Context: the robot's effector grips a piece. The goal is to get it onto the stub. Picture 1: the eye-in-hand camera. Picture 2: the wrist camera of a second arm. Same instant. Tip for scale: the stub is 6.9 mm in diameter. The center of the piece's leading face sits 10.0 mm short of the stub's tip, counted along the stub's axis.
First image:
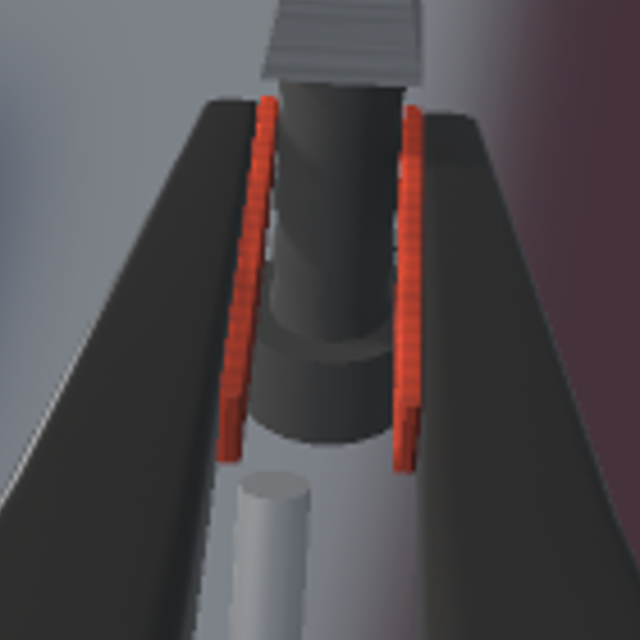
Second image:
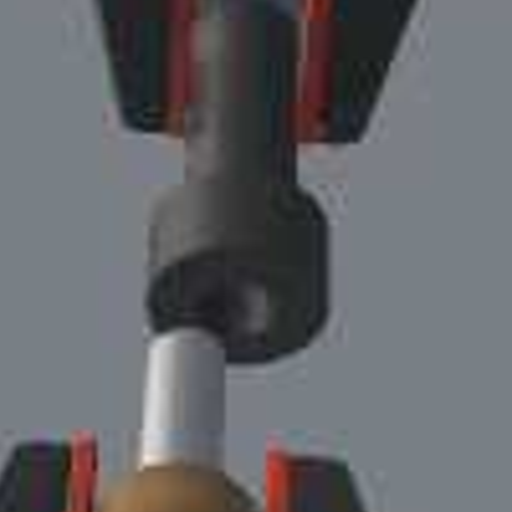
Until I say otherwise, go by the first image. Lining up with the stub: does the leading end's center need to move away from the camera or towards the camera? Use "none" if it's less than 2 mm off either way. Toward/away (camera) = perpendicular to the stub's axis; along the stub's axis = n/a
none
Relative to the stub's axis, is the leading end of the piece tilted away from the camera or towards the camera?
Away
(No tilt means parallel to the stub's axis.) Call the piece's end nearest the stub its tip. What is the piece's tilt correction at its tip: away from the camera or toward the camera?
The tip needs 20° toward the camera.
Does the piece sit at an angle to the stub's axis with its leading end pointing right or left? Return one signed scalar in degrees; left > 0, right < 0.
-1
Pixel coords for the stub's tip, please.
[275, 484]
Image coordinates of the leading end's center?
[326, 384]
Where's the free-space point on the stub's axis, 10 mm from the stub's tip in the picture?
[281, 382]
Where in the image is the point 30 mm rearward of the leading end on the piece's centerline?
[340, 116]
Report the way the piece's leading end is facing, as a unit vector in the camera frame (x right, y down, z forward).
[-0.07, 0.91, 0.42]
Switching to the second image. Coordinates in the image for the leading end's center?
[236, 310]
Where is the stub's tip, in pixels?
[186, 362]
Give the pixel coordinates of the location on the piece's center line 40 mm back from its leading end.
[246, 18]
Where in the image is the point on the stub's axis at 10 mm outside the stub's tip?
[190, 305]
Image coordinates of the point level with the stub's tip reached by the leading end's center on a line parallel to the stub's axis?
[235, 366]
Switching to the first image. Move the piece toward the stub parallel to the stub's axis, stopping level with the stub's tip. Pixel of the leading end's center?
[320, 486]
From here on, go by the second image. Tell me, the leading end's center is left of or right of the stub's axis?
Right
